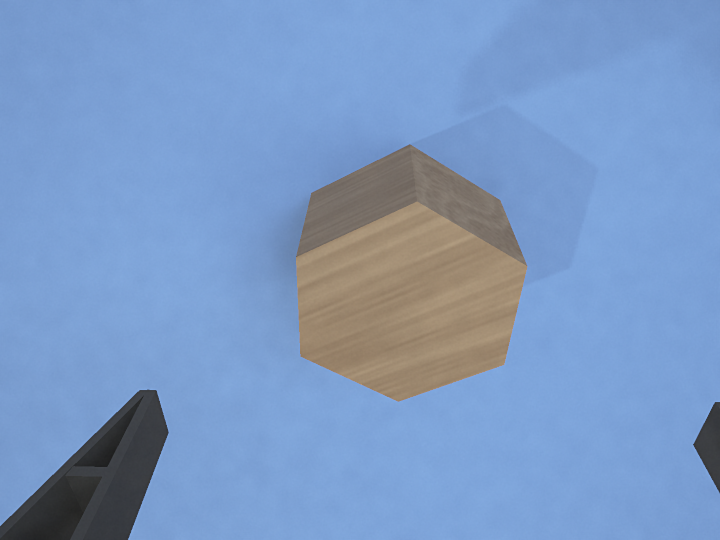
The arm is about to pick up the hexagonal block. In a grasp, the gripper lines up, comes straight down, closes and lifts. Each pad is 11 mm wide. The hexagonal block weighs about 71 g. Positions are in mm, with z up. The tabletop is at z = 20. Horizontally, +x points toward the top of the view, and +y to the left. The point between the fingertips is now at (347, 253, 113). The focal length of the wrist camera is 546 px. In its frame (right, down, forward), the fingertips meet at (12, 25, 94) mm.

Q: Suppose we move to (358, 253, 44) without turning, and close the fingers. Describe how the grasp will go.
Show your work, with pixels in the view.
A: Open fingertips: (240, 186) and (590, 190)
Their height above the table: 24 mm
Way in: clear.
The fingers overlap it by 14 mm from their tips.
They meet a corner or a slope.
That's too steep for friction to hold.
Answer: It slips out as the fingers close.
